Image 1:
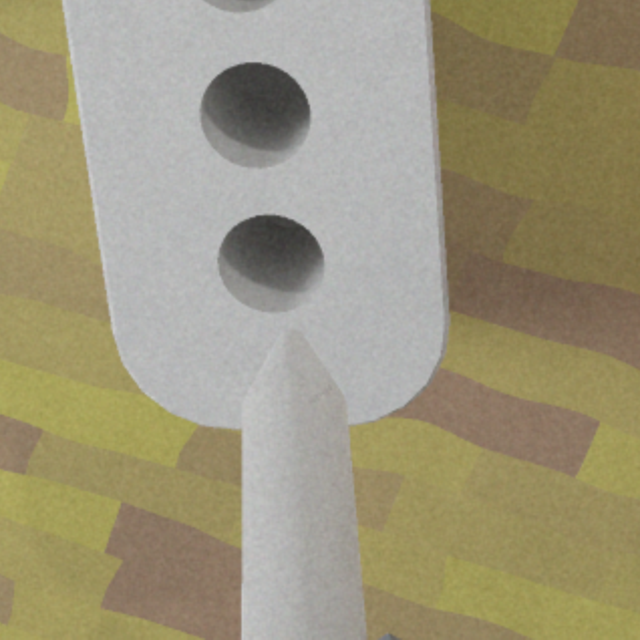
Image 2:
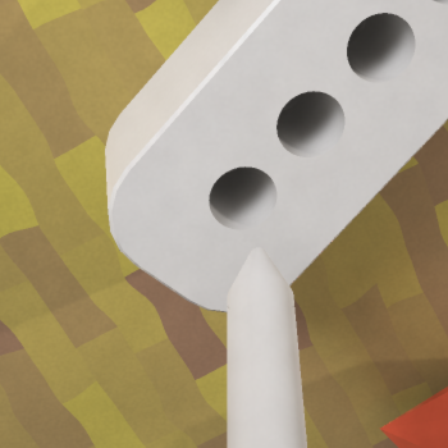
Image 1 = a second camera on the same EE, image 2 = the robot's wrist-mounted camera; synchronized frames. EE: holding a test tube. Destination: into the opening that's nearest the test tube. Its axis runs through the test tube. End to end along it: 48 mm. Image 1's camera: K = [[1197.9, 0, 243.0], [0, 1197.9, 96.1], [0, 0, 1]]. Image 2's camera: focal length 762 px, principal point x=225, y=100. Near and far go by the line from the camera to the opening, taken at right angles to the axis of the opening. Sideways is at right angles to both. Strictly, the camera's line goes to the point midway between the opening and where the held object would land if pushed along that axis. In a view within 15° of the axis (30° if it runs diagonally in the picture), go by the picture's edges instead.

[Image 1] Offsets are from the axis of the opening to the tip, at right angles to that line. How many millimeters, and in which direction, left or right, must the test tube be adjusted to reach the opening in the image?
3 mm, left
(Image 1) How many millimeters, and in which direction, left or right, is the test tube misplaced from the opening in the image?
3 mm, right
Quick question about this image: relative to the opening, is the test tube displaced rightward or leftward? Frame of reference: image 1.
It's displaced rightward.
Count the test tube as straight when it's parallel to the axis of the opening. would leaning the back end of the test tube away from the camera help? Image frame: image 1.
no
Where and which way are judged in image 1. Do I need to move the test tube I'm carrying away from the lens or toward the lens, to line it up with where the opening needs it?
I need to move it toward the lens.
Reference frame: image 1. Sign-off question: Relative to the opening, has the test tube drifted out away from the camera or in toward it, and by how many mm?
Out away from the camera, 2 mm
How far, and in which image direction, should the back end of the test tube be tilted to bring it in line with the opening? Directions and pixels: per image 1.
10° to the left
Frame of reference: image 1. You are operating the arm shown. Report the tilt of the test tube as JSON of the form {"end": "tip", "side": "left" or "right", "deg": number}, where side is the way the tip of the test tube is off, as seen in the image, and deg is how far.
{"end": "tip", "side": "left", "deg": 10}
